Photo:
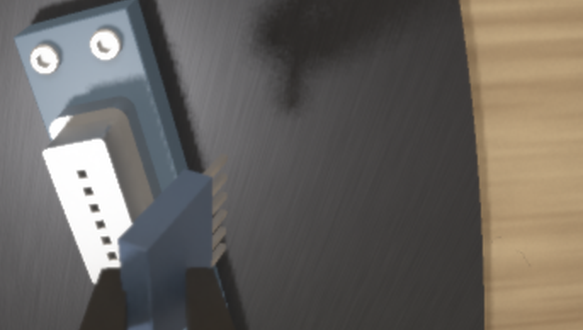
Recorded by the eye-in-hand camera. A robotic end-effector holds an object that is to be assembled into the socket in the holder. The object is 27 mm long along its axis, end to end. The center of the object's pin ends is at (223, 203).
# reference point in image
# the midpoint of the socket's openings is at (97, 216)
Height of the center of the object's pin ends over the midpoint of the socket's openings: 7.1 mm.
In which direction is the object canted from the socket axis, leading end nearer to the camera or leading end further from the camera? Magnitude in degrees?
12° nearer
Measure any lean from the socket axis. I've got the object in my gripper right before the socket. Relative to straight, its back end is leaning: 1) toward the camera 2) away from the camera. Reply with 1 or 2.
2
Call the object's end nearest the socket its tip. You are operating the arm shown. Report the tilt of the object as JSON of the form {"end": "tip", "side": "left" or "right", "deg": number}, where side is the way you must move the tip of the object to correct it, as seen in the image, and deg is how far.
{"end": "tip", "side": "left", "deg": 16}
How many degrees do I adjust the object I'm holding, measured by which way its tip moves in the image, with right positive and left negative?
-16°
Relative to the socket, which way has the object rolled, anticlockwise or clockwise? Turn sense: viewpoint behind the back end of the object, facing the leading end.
Clockwise
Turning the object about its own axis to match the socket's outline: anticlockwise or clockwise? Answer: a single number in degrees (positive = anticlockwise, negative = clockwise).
16
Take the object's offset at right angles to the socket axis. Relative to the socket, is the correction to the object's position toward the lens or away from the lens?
Away from the lens
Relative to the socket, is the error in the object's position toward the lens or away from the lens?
Toward the lens
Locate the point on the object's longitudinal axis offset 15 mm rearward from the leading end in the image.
(179, 257)
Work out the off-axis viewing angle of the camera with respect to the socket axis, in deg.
35
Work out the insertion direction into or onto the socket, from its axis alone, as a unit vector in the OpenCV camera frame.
[0.20, -0.45, 0.87]
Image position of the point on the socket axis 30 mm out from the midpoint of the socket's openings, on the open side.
(42, 320)
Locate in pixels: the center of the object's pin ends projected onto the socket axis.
(86, 237)
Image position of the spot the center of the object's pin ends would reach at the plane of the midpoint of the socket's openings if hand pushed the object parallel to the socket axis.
(228, 182)
